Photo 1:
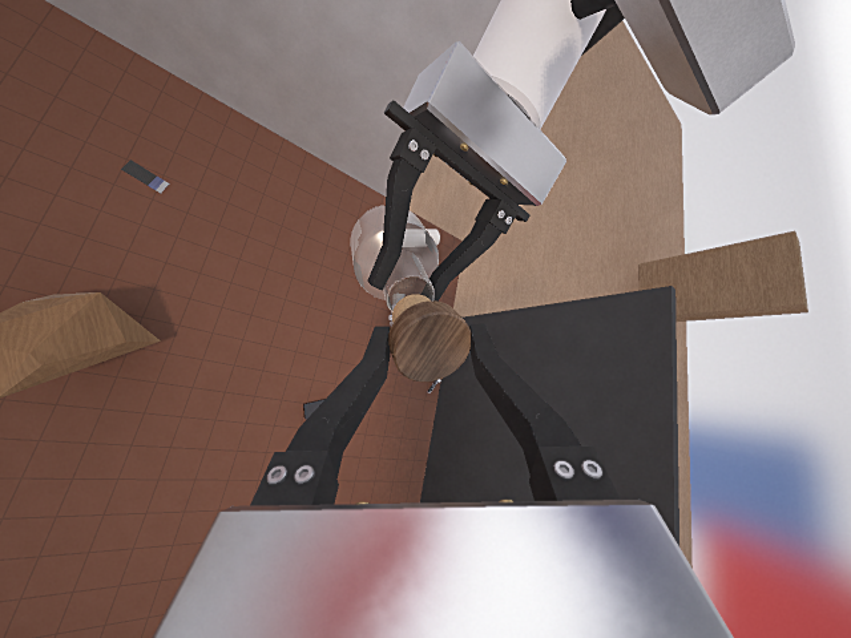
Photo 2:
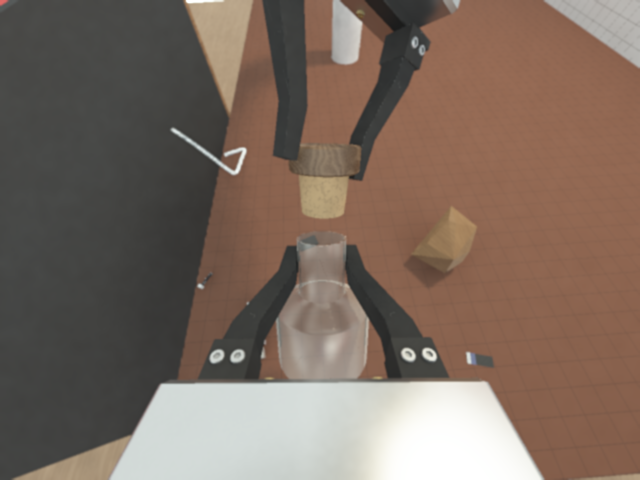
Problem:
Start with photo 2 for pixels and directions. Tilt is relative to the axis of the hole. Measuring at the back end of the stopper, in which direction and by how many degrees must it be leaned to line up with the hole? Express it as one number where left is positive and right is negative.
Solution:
+1.8°
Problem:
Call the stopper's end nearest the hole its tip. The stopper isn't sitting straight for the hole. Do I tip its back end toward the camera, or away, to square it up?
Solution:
Away
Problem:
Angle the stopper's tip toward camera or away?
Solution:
toward
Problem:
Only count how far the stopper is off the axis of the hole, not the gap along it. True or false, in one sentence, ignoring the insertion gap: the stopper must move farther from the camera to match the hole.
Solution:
False, it must not move farther from the camera.
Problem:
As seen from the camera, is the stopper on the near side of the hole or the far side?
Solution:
far
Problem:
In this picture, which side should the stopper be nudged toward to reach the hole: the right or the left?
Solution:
It should be nudged toward the left.
